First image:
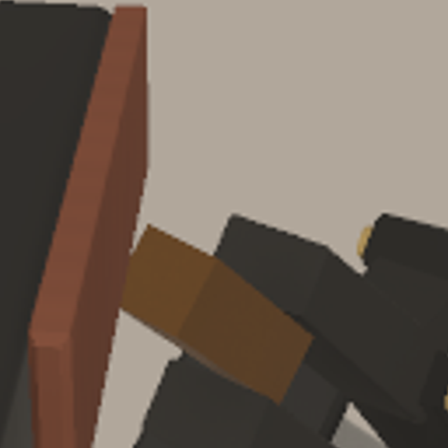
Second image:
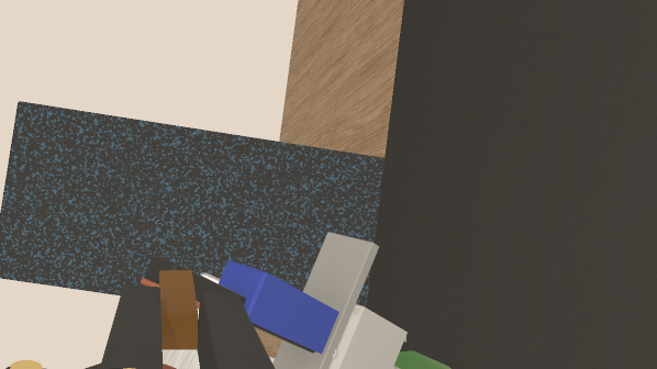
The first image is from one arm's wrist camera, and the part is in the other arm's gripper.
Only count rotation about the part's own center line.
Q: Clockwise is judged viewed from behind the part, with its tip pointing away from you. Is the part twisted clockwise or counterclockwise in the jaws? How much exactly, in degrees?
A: Counterclockwise, 6°
